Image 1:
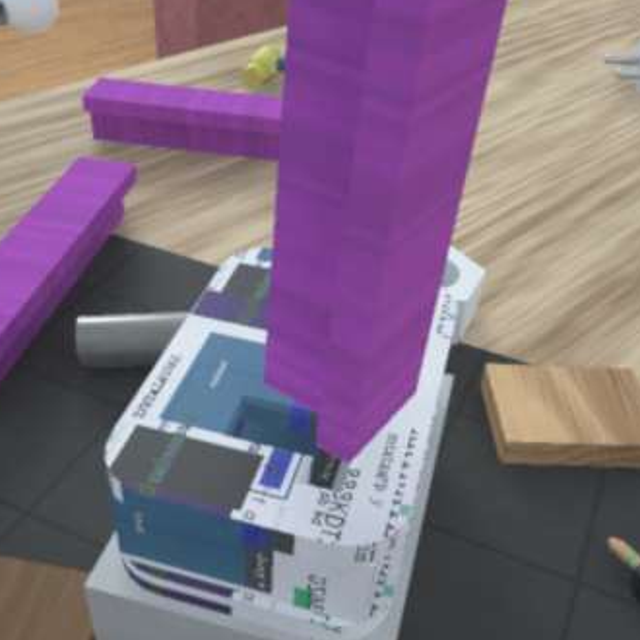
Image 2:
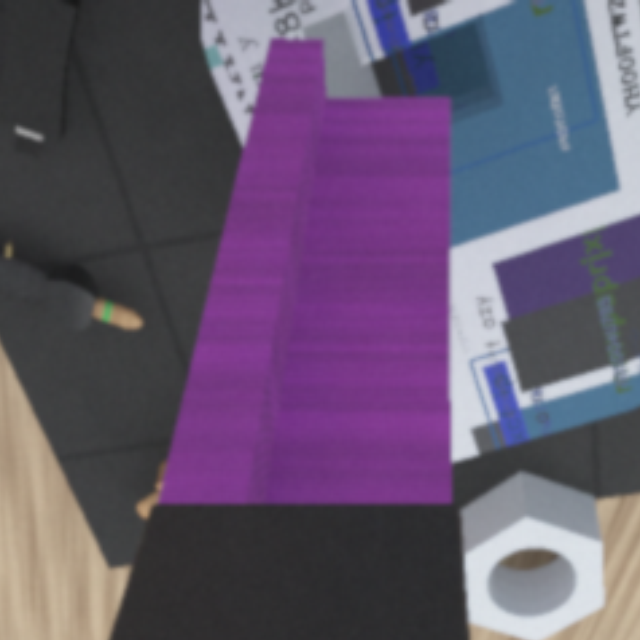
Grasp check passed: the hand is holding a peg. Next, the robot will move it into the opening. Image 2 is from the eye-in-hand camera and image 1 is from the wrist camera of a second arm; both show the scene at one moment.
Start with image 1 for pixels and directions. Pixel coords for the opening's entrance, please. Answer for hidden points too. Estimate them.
(296, 429)
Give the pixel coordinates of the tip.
(329, 397)
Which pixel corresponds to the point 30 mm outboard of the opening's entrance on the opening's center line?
(305, 289)
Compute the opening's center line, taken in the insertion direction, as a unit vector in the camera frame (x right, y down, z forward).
[-0.04, 0.75, 0.66]
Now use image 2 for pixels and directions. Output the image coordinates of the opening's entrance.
(405, 93)
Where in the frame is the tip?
(363, 135)
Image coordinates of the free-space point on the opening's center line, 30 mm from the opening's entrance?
(404, 195)
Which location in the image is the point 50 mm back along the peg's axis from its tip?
(340, 360)
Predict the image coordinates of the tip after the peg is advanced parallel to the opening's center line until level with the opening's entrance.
(365, 106)
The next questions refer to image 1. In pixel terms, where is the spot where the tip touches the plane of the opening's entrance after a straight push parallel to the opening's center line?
(325, 437)
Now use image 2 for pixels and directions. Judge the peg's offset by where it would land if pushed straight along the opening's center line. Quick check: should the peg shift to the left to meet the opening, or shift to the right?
It should shift to the right.
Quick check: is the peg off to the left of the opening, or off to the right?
It's off to the left.
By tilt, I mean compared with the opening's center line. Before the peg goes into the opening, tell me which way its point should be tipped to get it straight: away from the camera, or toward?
Away
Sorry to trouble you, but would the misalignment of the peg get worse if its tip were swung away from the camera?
No
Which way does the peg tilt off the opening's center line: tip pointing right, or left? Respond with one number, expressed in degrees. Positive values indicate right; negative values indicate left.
+1.0
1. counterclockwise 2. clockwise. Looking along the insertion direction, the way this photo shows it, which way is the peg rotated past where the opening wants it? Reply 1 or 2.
2
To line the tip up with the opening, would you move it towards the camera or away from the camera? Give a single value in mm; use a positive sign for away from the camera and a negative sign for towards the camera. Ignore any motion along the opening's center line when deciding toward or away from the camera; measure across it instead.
-1.8
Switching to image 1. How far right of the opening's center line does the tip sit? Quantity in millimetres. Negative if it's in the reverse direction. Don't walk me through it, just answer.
+5.2
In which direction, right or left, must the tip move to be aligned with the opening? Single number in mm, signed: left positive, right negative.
+5.2
